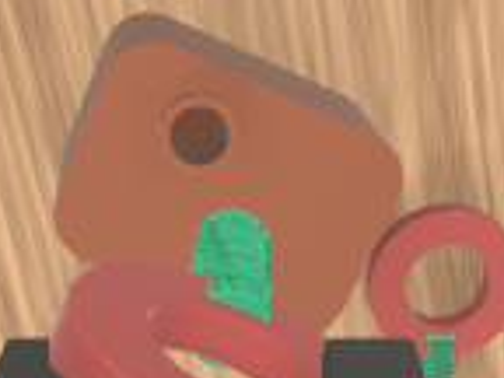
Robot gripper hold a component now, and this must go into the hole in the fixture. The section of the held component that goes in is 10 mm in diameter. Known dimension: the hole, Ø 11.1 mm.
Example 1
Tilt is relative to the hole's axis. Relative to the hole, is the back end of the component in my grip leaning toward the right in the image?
No

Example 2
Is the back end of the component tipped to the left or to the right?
left

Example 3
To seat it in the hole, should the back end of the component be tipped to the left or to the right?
right

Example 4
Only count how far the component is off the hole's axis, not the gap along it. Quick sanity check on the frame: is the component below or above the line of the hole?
Above
